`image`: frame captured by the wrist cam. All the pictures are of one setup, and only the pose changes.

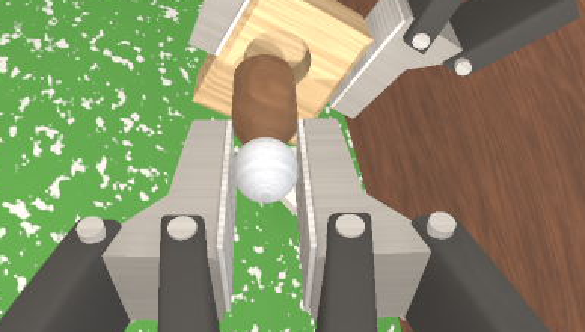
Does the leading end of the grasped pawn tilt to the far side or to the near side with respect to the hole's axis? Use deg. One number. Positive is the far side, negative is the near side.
-9

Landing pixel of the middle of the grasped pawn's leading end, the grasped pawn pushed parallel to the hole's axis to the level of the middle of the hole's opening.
[263, 70]

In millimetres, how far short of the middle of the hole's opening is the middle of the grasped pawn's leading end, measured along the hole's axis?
4.0 mm

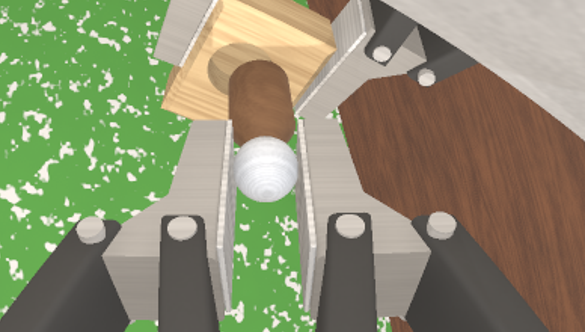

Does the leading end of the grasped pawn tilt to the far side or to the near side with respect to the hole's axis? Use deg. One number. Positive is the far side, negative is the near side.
0

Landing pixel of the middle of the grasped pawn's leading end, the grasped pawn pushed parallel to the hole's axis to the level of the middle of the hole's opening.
[258, 75]

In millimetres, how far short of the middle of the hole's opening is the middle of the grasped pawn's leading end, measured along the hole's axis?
4.1 mm

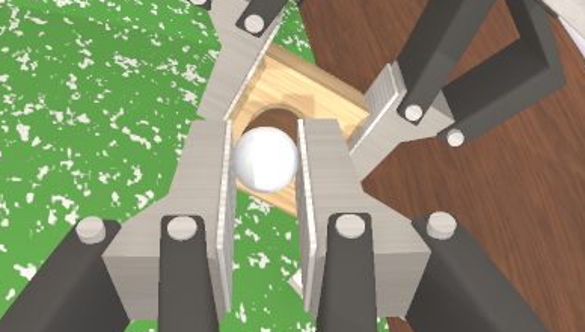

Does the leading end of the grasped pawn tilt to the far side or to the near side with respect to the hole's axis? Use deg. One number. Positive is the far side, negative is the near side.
+16

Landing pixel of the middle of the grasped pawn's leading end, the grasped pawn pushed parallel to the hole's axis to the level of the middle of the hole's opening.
[277, 132]

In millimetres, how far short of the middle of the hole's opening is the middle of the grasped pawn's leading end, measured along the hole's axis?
2.3 mm

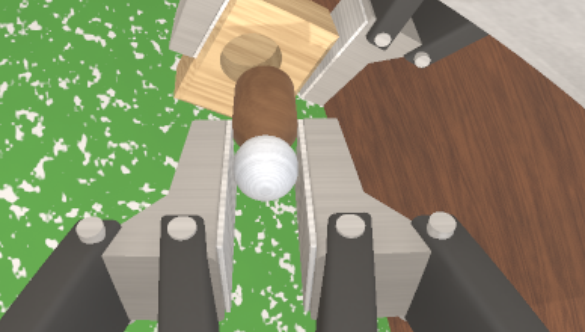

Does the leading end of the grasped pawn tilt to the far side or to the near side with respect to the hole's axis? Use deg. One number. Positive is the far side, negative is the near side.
+6

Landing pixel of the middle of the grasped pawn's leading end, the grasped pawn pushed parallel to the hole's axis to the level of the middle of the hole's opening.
[260, 61]

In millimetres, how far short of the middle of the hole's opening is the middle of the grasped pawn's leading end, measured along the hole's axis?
14.0 mm

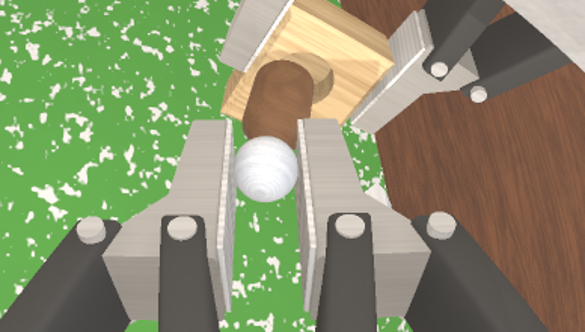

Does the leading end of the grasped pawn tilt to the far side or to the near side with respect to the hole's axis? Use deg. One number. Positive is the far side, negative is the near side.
-3

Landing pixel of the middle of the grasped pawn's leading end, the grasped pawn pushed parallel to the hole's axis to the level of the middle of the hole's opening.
[285, 69]

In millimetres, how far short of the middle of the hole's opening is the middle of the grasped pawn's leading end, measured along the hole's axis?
7.3 mm

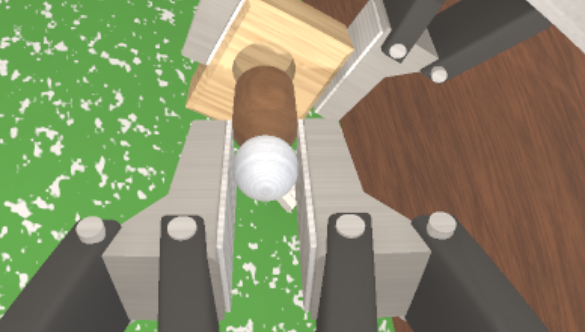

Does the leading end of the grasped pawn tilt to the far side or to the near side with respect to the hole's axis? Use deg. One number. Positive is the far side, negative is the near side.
0

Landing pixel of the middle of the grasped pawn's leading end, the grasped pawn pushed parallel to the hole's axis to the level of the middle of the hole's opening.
[264, 71]

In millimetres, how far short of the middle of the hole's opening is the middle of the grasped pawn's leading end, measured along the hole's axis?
10.2 mm

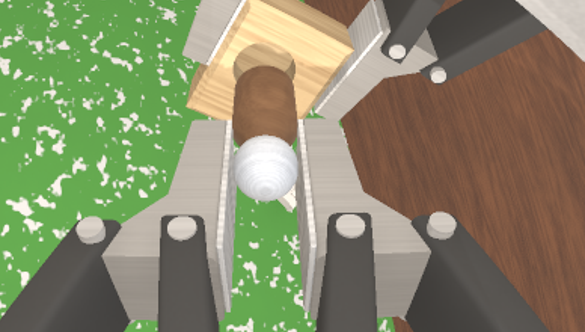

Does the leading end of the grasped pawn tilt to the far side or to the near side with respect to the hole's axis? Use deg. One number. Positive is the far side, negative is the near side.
0

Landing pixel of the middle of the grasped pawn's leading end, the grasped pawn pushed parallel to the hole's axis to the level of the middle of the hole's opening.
[264, 70]

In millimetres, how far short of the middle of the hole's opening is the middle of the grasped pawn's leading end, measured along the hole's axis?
10.9 mm

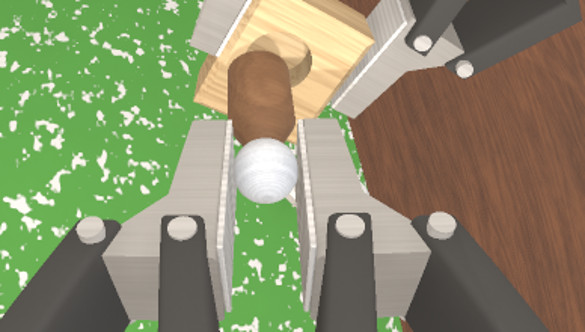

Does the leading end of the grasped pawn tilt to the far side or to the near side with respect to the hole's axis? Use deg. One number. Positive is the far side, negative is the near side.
-11

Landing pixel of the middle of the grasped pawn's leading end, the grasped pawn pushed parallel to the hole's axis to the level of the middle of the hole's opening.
[258, 65]

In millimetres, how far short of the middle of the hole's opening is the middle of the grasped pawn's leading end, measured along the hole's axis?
4.0 mm
